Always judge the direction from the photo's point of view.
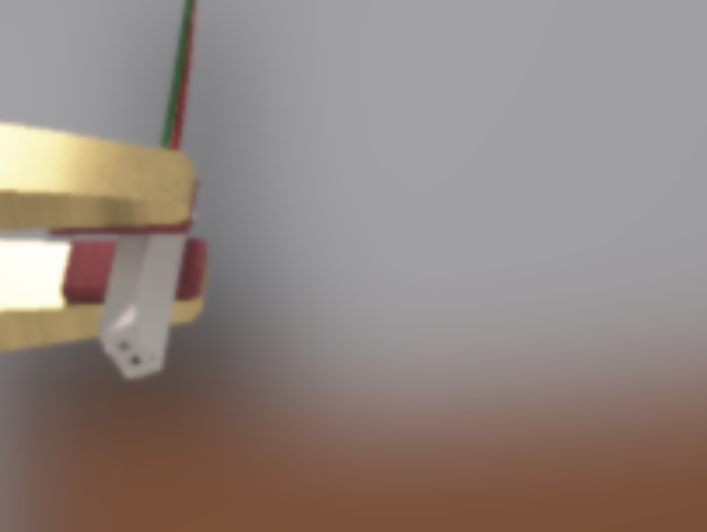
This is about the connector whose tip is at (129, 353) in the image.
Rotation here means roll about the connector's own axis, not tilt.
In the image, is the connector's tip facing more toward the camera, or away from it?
toward

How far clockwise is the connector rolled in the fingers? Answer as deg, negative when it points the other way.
-21
